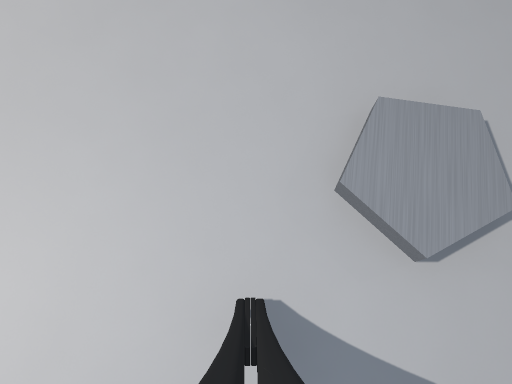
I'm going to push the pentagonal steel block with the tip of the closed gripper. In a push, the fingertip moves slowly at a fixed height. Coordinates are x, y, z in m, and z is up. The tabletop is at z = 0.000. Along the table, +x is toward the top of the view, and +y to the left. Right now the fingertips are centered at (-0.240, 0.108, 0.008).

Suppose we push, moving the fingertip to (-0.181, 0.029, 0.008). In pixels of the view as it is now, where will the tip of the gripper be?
(426, 169)

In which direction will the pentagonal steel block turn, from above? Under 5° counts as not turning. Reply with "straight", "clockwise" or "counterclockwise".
straight
